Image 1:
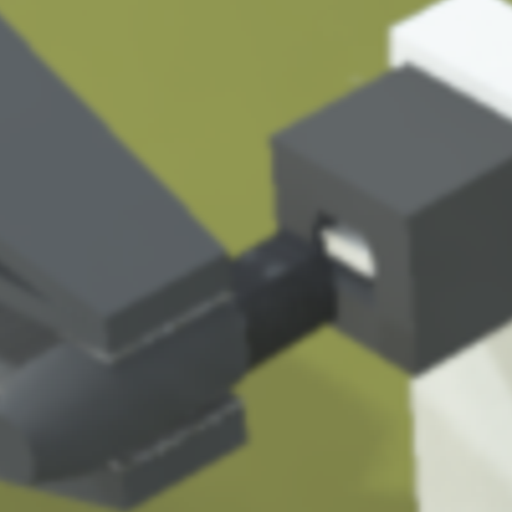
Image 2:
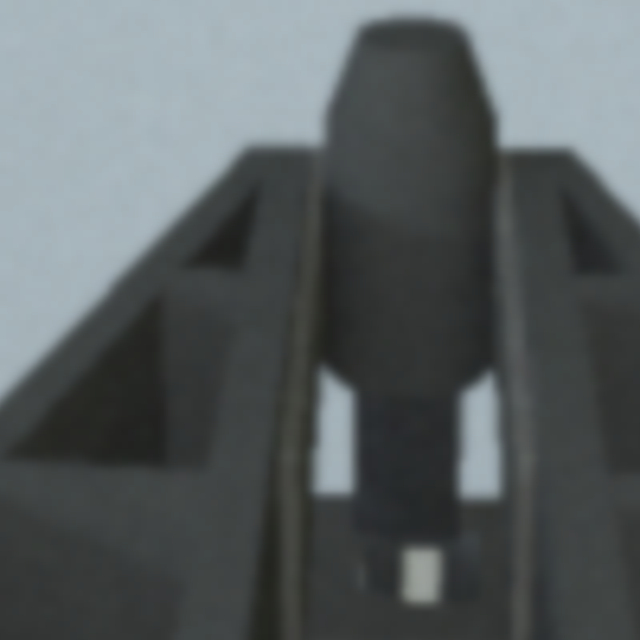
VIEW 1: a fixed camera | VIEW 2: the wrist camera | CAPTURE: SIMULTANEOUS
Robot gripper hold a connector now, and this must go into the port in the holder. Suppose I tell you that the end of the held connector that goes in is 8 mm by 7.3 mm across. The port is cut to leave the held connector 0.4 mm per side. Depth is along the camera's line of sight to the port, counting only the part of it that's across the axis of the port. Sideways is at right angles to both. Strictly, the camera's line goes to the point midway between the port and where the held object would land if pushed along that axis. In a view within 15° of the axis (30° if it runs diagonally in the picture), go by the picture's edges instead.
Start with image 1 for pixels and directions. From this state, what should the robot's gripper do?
Shift the connector 1 mm down in the image and 1 mm farther from the camera. Then slide it straight in.
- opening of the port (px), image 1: [342, 257]
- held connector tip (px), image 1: [308, 269]
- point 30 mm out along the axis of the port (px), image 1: [96, 397]
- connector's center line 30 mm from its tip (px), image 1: [65, 415]
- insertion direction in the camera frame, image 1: [0.69, -0.36, 0.63]
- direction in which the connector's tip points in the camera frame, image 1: [0.67, -0.37, 0.64]
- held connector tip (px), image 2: [406, 513]
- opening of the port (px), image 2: [421, 566]
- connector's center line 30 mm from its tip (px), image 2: [411, 129]
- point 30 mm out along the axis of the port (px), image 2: [425, 196]
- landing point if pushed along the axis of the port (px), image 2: [406, 563]
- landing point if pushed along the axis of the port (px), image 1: [344, 249]
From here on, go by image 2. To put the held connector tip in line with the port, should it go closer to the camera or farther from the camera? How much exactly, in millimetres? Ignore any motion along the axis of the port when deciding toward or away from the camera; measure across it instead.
0 mm
